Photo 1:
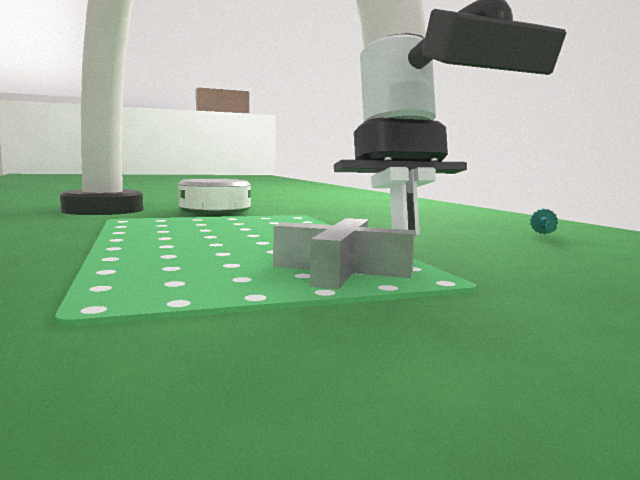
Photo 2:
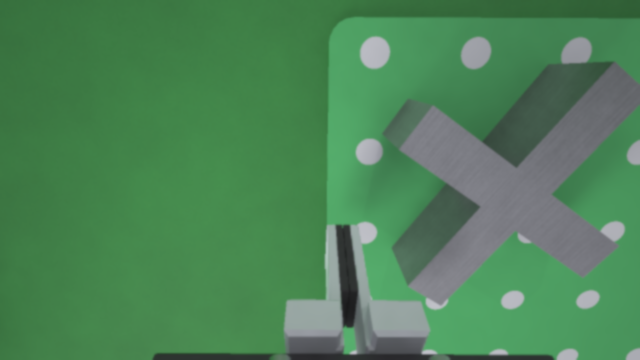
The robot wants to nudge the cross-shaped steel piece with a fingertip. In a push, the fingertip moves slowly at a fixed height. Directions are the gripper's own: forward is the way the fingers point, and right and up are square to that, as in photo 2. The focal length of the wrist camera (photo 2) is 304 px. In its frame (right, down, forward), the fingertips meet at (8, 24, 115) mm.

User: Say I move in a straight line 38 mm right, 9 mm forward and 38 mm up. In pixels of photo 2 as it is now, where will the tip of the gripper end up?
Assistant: (458, 140)

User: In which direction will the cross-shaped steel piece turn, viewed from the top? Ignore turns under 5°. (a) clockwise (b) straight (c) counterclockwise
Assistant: a

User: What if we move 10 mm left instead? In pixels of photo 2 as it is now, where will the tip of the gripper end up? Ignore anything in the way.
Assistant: (315, 241)

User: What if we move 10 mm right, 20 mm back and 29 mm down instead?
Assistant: (368, 338)

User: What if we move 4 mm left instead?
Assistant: (330, 242)

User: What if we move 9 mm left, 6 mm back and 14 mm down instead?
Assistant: (315, 280)
